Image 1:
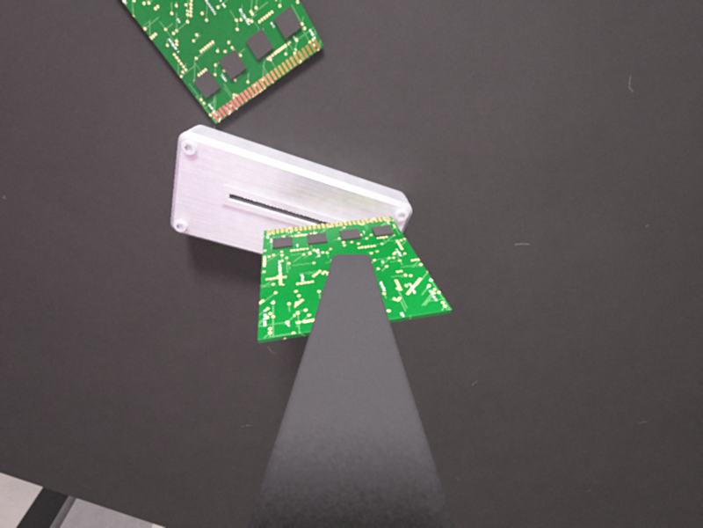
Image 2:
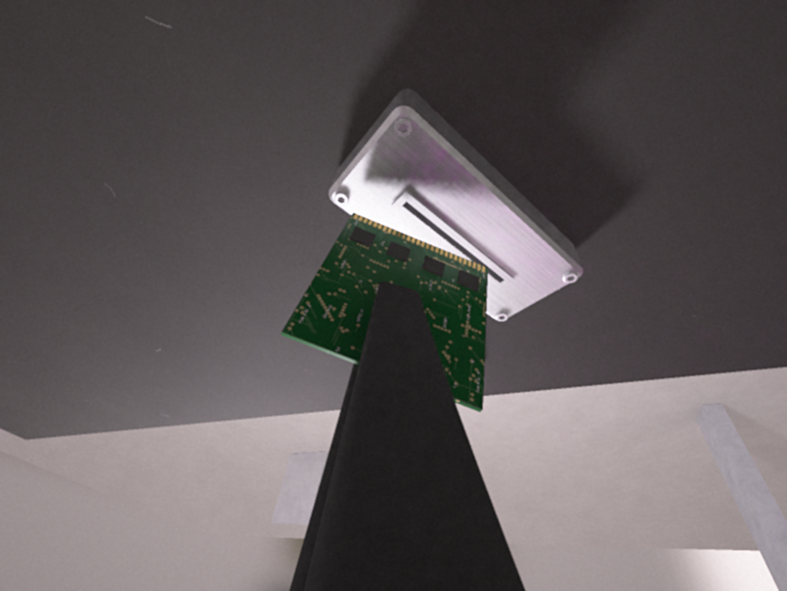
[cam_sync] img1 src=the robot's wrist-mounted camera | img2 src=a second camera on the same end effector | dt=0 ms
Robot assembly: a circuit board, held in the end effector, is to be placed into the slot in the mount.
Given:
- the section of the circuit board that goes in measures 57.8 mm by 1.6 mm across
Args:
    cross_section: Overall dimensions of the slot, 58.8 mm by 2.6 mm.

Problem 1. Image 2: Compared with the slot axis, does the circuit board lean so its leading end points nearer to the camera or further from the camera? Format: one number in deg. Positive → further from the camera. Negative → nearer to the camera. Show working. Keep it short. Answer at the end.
Leading end at [420, 241]
20 mm back along its center line: [412, 271]
If it were straight, that would be at [418, 275]
The difference has a component of 3.7 px nearer to the camera
At about 2.08 px/mm, that's 3.7 / 2.08 = 1.8 mm
Its tail end leans asin(1.8 / 20) = 5° that way, so its leading end points further from the camera
So: 5
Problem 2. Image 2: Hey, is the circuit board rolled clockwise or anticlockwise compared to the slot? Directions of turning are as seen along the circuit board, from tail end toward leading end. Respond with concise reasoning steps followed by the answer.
Across its leading end, its midline runs from [354, 214] to [485, 268]
Matched to the slot, that would run from [366, 193] to [469, 284]
So it's rolled about 21° anticlockwise
So: anticlockwise
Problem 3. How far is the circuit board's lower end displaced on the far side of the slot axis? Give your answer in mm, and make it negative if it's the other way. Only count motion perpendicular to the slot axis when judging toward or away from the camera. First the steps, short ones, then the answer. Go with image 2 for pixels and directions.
Image 2: leading end at [420, 241], slot at [457, 245]
Image 1: leading end at [329, 224], slot at [293, 215]
Let g be the gap along the axis, d the offset away from image 2's camera, and s the offset to the right in image 2
s ≈ -14.7 mm
In image 2 it looks -2.2 mm out along the axis: 0.62 g + 0.79 d + 0.06 s = -2.2
In image 1 it looks 0.2 mm out along the axis: 0.41 g - 0.69 d + 0.59 s = 0.2
Solving: g = 8.1 mm, d = -8.0 mm
So: -8.0
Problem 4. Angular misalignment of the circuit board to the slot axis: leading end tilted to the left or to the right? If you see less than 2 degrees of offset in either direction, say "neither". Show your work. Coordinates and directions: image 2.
Leading end at [420, 241]
20 mm back along its center line: [412, 271]
If it were straight, that would be at [418, 275]
The difference has a component of 5.7 px to the left
At about 2.79 px/mm, that's 5.7 / 2.79 = 2.0 mm
Its tail end leans asin(2.0 / 20) = 6° that way, so its leading end points to the right
So: right
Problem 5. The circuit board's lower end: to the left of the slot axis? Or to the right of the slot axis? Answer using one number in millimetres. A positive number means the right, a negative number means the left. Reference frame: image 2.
-14.7
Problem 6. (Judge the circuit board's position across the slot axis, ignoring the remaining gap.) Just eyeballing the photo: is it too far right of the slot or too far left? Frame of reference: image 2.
It's too far left.
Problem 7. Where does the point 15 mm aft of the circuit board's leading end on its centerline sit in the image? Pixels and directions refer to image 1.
[334, 241]
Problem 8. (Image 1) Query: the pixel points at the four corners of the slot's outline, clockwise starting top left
[229, 193], [353, 230], [351, 235], [228, 198]
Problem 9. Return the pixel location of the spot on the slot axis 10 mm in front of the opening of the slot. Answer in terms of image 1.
[291, 224]
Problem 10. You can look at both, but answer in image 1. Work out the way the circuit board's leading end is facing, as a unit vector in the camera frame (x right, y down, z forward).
[-0.19, -0.55, 0.82]
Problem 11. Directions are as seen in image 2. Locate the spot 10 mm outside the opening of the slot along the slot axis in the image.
[457, 260]
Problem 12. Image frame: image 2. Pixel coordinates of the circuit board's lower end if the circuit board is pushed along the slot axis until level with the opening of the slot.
[421, 229]
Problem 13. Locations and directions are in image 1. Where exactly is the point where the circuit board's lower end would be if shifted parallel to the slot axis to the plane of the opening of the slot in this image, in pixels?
[329, 217]
